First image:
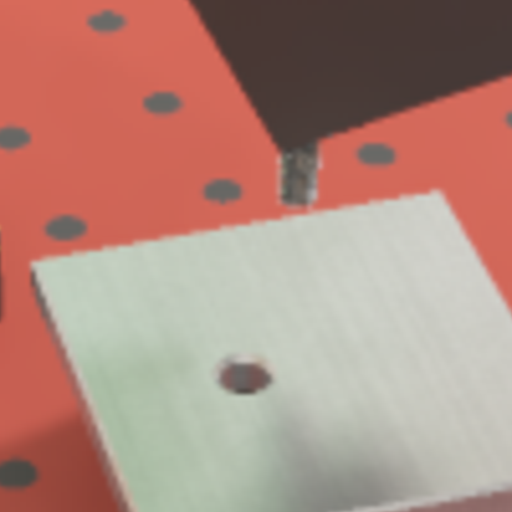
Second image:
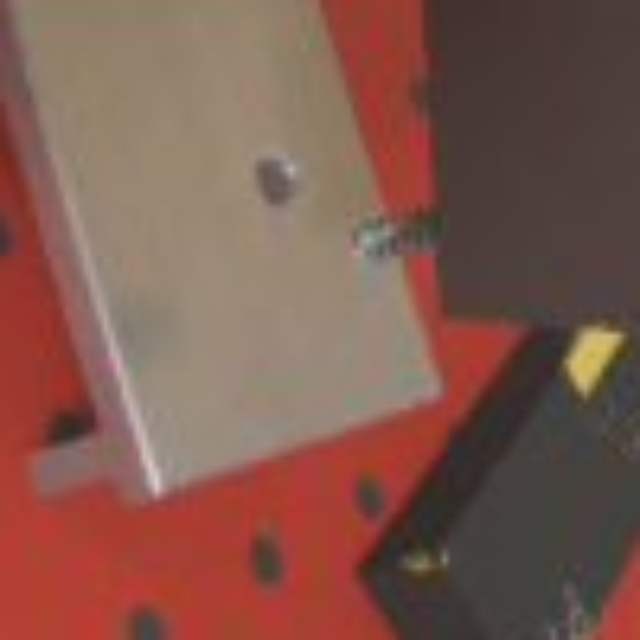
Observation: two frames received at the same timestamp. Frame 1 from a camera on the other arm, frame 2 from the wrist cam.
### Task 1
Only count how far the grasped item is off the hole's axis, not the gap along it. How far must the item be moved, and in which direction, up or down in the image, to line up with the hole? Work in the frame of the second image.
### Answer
6.4 mm up

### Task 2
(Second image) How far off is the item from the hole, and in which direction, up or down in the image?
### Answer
6.4 mm down

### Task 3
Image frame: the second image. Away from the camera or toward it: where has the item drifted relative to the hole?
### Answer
Toward it

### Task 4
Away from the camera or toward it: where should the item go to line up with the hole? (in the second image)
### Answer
Away from it

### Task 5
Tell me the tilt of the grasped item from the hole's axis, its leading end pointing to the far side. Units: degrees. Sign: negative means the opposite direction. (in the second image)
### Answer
2

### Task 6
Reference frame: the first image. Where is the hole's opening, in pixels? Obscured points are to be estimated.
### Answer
(245, 373)

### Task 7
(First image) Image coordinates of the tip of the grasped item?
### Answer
(296, 198)

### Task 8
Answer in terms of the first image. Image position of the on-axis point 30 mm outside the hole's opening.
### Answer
(255, 12)

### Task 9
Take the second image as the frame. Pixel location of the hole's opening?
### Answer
(278, 180)

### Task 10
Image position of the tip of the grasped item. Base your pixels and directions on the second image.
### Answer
(366, 245)

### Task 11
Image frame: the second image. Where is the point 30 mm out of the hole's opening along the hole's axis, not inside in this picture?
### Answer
(628, 40)

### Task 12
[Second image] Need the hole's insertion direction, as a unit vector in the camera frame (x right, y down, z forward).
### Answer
[-0.80, 0.31, 0.52]

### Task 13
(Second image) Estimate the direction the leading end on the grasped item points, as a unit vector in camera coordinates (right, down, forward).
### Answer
[-0.78, 0.28, 0.56]

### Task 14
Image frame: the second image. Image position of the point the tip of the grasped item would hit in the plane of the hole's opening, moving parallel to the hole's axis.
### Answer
(258, 285)

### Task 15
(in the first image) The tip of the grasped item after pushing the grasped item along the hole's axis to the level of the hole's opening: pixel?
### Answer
(292, 305)
